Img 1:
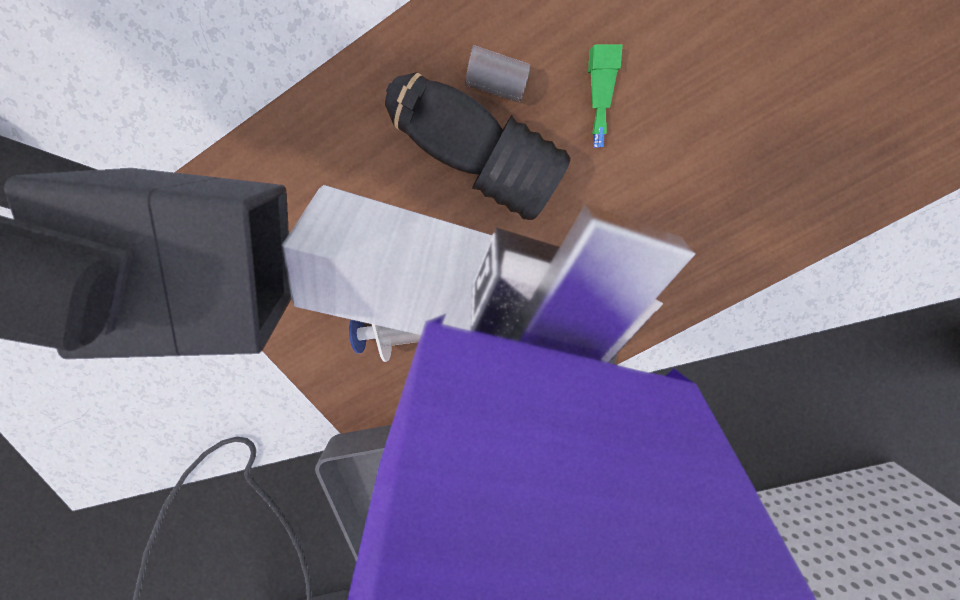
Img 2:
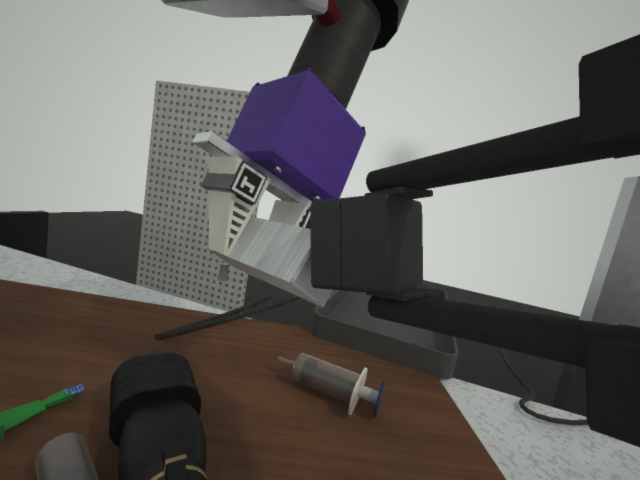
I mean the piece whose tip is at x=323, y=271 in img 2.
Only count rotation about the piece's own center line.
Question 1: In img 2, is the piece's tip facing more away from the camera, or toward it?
Toward

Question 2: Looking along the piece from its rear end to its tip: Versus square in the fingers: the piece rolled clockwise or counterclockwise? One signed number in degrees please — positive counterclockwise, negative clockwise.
11
